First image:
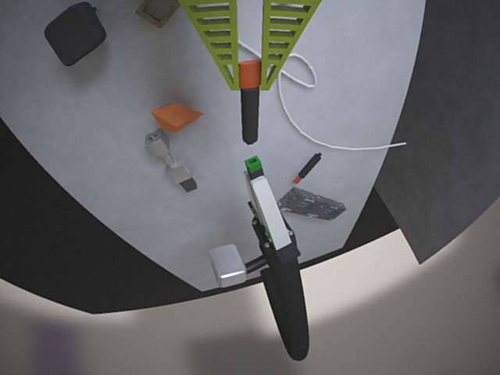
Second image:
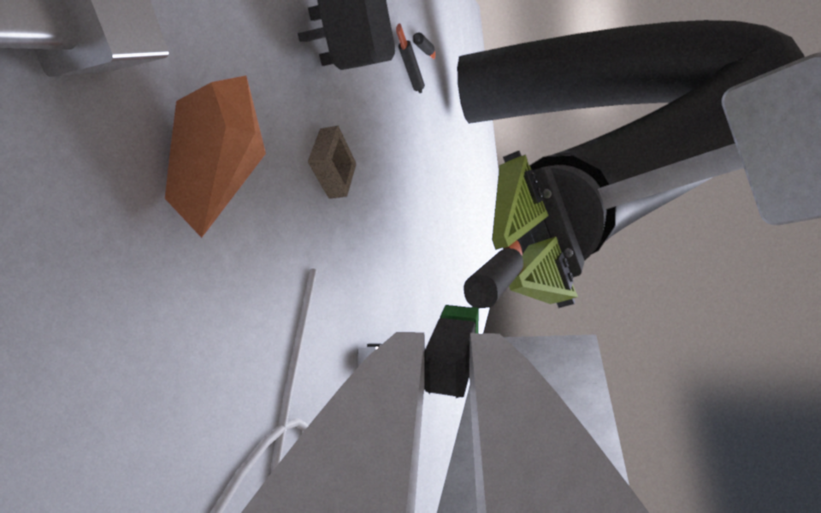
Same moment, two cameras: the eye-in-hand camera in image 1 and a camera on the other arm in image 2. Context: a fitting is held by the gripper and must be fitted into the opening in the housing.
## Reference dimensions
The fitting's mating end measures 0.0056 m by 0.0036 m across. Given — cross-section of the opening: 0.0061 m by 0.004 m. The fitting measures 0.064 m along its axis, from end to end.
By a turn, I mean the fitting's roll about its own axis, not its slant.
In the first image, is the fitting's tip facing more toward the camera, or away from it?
away
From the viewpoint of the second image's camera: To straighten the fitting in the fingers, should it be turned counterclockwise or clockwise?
counterclockwise
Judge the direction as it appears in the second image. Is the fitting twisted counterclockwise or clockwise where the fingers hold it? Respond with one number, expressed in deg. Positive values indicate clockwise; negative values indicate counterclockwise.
14
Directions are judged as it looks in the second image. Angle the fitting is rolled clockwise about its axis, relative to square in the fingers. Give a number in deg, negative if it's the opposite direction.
14
